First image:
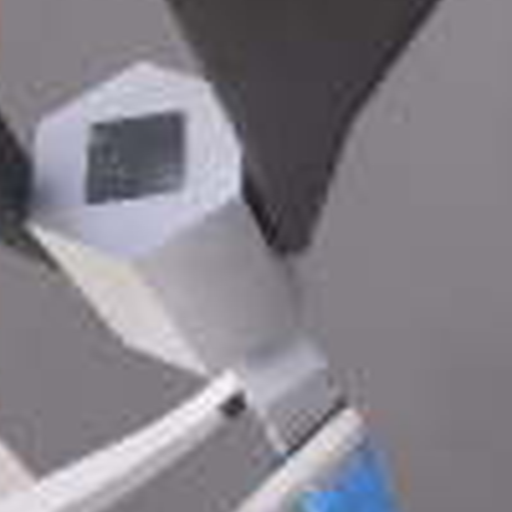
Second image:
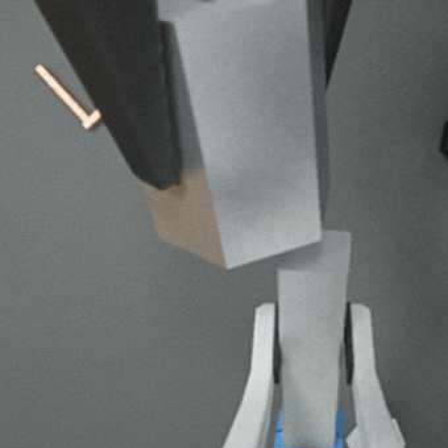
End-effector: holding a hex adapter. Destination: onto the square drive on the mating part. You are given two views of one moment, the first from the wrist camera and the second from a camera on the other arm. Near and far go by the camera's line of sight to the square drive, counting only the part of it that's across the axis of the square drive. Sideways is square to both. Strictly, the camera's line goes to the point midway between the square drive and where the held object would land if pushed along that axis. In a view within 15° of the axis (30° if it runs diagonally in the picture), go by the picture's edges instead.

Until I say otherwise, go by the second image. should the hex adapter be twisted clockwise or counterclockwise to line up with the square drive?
counterclockwise
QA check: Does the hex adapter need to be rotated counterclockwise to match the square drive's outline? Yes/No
Yes
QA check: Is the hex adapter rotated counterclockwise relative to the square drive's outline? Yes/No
No
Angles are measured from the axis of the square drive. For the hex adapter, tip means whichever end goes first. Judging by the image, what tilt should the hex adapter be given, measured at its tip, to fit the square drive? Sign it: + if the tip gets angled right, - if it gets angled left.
-4.7°
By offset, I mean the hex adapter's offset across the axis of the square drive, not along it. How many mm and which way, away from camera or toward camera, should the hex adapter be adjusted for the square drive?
1 mm toward the camera.
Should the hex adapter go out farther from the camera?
No
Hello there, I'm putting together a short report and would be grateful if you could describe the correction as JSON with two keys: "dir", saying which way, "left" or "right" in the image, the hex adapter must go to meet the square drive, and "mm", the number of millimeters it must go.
{"dir": "right", "mm": 12}
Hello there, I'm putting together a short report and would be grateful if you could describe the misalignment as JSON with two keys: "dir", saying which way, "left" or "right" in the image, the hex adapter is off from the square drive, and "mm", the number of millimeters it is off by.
{"dir": "left", "mm": 12}
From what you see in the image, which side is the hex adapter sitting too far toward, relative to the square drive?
The left
